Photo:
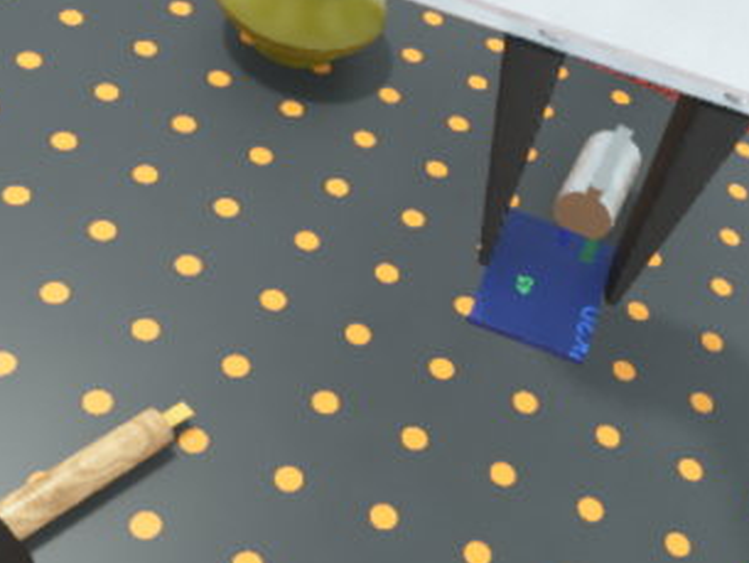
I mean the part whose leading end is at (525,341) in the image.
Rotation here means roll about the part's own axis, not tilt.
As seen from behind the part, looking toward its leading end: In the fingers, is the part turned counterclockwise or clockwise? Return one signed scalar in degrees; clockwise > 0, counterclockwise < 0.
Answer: 2
